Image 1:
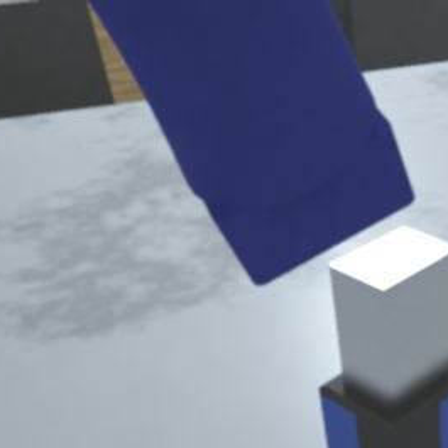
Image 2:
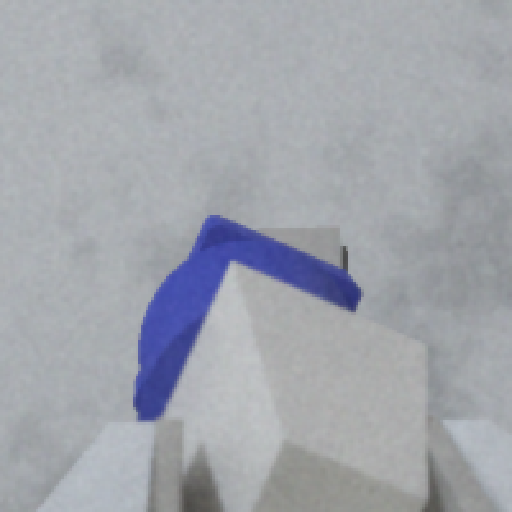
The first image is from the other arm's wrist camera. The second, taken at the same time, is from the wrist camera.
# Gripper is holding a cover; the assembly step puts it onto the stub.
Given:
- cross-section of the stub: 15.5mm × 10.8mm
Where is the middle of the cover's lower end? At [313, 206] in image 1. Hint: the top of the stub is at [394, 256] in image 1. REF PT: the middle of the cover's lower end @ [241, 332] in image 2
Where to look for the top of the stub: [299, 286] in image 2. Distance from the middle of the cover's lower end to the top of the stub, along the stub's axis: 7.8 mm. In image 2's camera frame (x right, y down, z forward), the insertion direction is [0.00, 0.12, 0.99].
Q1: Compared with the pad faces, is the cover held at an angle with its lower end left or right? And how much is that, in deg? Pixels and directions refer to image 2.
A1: Left, 2 degrees
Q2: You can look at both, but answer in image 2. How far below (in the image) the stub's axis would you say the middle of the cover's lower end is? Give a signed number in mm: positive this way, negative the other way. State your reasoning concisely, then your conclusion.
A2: Lower end at [241, 332], stub at [299, 286]
Gap along the axis ≈ 7.8 mm
Pushed straight on, it lands at [239, 343]
Its miss has a component of 57.1 px down in the image
Scale that way ≈ 7.72 px/mm
Offset = 57.1 / 7.72 = 7.4 mm
Final answer: +7.4
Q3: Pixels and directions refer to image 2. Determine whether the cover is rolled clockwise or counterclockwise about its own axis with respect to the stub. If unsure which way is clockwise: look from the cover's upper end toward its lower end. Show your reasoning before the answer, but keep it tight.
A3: Across its lower end, its midline runs from [169, 301] to [313, 362]
Matched to the stub, that would run from [162, 332] to [320, 331]
So it's rolled about 24° clockwise
Final answer: Clockwise
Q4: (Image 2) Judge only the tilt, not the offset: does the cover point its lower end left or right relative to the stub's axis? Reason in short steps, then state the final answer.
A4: Lower end at [241, 332]
50 mm back along its center line: [271, 428]
If it were straight, that would be at [255, 230]
The difference has a component of 16.3 px right
At about 10.8 px/mm, that's 16.3 / 10.8 = 1.5 mm
Its upper end leans asin(1.5 / 50) = 2° that way, so its lower end points left
Final answer: Left
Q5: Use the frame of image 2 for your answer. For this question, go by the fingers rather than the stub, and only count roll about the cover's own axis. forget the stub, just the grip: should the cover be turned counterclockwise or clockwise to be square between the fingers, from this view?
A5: counterclockwise
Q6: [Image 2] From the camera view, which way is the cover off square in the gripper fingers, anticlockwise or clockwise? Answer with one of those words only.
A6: clockwise
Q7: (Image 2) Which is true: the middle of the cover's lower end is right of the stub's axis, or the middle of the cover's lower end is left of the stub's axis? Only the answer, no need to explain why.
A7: Left
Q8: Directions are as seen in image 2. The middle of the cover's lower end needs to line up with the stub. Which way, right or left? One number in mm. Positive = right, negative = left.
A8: +7.7
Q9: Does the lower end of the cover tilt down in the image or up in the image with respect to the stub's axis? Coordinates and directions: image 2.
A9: Up
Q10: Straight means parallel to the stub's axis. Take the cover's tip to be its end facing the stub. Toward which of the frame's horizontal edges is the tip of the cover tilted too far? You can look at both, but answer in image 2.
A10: Toward the top edge
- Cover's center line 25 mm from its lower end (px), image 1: [229, 34]
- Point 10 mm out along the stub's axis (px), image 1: [390, 188]
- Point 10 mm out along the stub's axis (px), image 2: [304, 268]
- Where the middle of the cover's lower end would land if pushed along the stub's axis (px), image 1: [319, 258]
